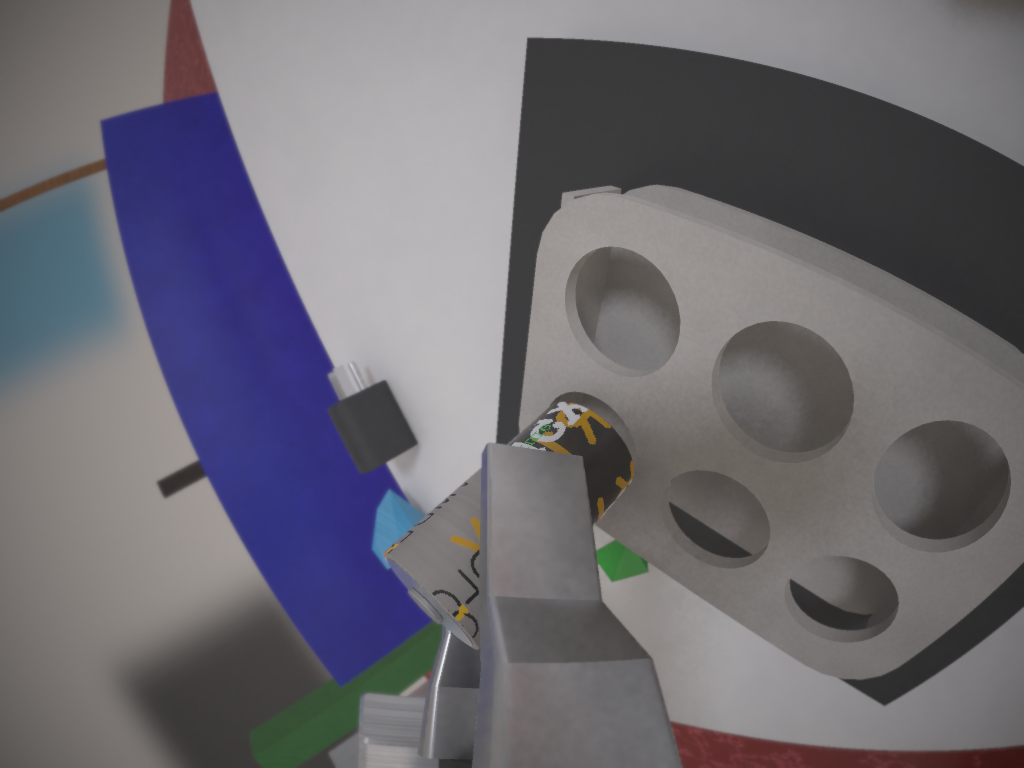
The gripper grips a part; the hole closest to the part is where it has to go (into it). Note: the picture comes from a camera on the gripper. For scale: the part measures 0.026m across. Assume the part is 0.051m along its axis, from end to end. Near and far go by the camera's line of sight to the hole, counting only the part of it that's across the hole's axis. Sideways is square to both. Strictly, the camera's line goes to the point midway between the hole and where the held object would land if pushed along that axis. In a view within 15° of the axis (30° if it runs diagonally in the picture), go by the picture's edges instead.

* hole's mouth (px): (589, 443)
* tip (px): (587, 447)
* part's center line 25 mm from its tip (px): (515, 520)
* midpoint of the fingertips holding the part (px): (507, 495)
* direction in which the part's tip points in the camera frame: [0.67, -0.54, 0.51]
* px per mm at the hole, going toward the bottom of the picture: 4.2
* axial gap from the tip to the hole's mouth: 2.2 mm
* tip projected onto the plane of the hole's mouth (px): (593, 442)
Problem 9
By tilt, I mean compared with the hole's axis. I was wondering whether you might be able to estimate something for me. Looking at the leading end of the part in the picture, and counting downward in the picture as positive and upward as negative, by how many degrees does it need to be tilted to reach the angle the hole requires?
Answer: +6°
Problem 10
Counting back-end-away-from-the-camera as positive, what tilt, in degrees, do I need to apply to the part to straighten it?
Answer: -8 degrees
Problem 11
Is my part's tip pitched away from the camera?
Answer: No.
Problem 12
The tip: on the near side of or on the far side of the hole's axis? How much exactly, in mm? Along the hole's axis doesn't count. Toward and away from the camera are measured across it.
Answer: 1.2 mm to the near side
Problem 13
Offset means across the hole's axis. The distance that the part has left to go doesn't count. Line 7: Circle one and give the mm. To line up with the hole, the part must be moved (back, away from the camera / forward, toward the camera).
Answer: Back, away from the camera, 1.2 mm
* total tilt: 10 degrees
